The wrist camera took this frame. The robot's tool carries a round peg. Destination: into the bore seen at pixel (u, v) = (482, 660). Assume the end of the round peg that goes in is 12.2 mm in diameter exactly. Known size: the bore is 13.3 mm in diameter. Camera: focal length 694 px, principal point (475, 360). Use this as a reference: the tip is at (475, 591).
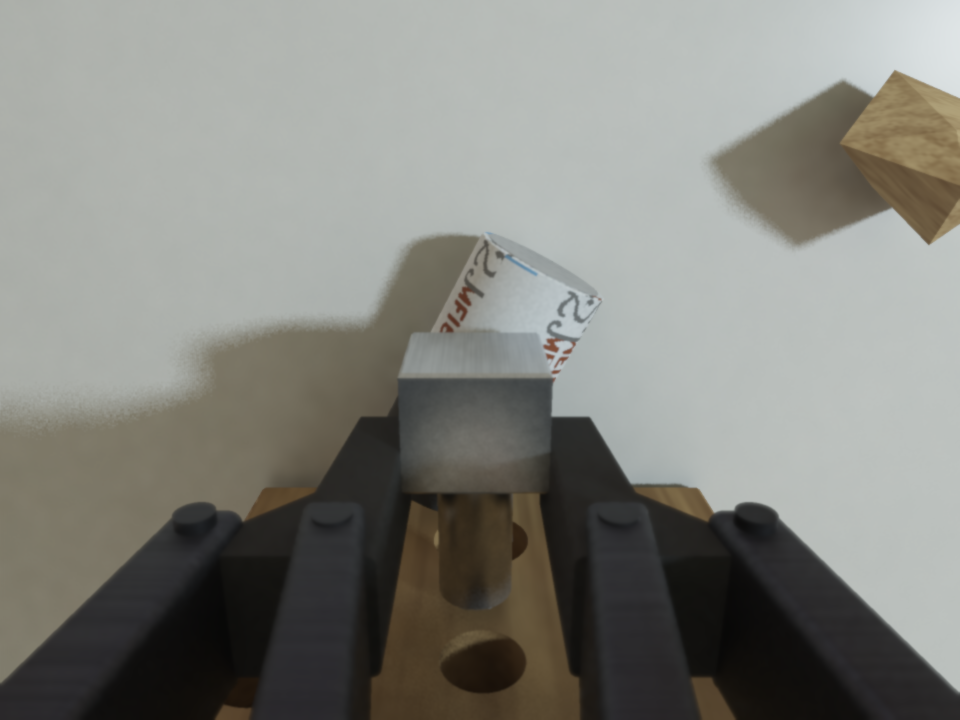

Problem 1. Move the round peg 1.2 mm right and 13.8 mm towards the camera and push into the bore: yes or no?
Yes. It's already straight, so go ahead.

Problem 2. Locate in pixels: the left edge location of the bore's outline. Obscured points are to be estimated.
(439, 659)

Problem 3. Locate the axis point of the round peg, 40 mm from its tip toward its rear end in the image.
(475, 368)

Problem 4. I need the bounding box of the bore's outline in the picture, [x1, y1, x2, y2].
[439, 630, 526, 693]

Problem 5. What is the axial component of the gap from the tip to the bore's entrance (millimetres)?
2.1 mm

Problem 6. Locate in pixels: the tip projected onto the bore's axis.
(482, 648)

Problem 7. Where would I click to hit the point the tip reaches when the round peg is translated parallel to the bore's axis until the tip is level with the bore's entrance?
(475, 601)

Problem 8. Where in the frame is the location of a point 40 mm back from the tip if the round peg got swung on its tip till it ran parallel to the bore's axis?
(475, 368)
